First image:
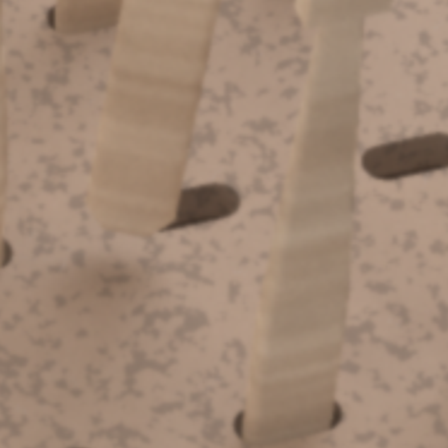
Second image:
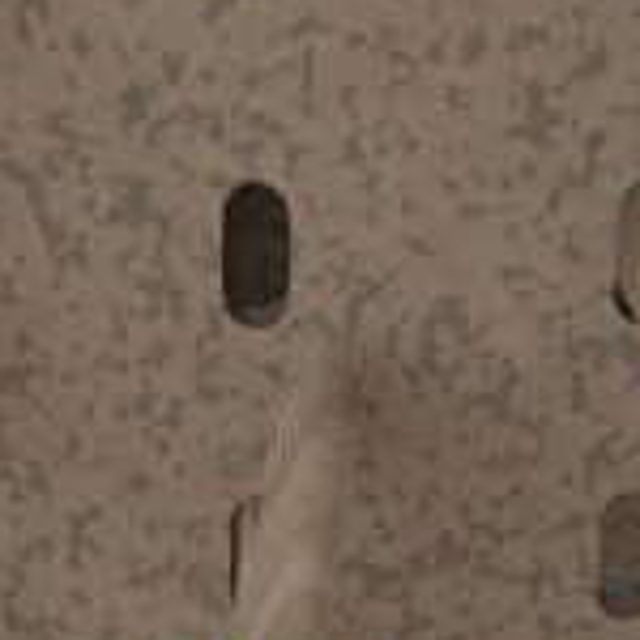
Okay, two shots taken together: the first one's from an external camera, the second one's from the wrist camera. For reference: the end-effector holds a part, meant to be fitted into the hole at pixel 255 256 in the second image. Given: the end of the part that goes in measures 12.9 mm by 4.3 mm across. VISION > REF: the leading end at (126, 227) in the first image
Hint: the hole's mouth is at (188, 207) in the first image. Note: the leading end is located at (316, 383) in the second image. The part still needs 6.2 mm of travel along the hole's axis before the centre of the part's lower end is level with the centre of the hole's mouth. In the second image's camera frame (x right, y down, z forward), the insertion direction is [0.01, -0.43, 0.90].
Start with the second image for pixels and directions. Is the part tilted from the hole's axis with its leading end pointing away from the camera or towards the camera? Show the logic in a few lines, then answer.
If it were straight, the part would be seen about 19° from end-on
It's seen about 13° from end-on
Its back end leans 19 - 13 = 6° towards the camera, so its leading end points away from the camera
Answer: away
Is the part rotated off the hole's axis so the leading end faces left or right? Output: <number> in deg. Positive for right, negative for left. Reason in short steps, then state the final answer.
Leading end at (316, 383)
50 mm back along its center line: (298, 523)
If it were straight, that would be at (321, 583)
The difference has a component of 24.5 px left
At about 12.39 px/mm, that's 24.5 / 12.39 = 2.0 mm
Its back end leans asin(2.0 / 50) = 2° that way, so its leading end points right
Answer: 2
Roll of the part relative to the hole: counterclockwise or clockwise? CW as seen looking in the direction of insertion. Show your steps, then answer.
Across its leading end, its midline runs from (305, 378) to (327, 389)
Matched to the hole, that would run from (303, 383) to (328, 383)
So it's rolled about 28° clockwise
Answer: clockwise
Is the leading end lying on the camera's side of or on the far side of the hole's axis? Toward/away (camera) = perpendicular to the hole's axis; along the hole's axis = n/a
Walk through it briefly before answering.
The second image: leading end at (316, 383), hole at (255, 256)
The first image: leading end at (126, 227), hole at (188, 207)
Let g be the gap along the axis, d the offset away from the second image's camera, and s the offset to the right in the second image
s ≈ 6.5 mm
In the second image it looks 12.6 mm out along the axis: 0.26 g + 0.96 d - 0.06 s = 12.6
In the first image it looks -3.7 mm out along the axis: 0.66 g - 0.28 d - 0.7 s = -3.7
Solving: g = 6.3 mm, d = 11.8 mm
Answer: far side
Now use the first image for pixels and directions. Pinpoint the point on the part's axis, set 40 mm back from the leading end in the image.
(167, 22)
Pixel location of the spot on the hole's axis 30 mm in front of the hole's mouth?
(202, 66)
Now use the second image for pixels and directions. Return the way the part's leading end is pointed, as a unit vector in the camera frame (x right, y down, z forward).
[0.04, -0.33, 0.94]
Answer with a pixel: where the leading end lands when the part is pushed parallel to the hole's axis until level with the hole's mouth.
(315, 365)
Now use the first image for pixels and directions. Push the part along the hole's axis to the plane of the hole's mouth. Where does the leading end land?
(124, 255)
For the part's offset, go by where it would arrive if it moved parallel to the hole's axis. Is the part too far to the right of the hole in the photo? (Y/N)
N
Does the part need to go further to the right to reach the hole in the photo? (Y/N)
Y
